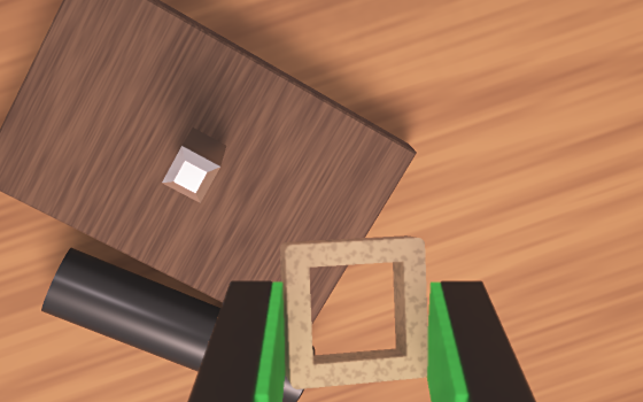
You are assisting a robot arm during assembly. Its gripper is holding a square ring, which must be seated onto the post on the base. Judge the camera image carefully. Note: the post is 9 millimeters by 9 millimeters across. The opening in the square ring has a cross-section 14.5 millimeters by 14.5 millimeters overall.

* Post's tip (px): (190, 177)
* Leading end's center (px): (349, 306)
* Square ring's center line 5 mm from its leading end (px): (357, 311)
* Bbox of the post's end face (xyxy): [173, 160, 206, 192]

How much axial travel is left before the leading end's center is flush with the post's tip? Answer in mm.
Can't tell exactly when looking along the axis: about 43 to 61 mm. A side view would help.
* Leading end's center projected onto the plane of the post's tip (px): (329, 225)
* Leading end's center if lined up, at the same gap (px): (160, 244)

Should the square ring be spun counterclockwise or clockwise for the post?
Clockwise

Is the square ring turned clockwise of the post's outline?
No.

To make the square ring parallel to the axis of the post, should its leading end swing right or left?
Right

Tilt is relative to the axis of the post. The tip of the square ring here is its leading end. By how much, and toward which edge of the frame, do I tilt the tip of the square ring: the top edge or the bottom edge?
14° toward the top edge

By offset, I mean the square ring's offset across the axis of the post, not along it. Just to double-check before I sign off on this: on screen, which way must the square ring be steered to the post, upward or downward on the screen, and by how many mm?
Upward, 11.0 mm
